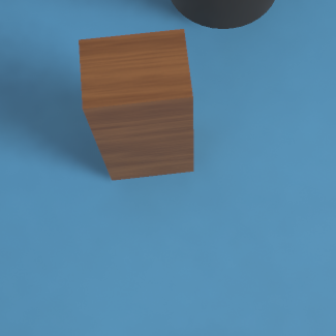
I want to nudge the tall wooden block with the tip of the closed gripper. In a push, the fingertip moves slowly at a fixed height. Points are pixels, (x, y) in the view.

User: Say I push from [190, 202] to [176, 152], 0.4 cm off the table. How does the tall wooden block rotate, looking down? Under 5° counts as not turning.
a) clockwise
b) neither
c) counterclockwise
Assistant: c
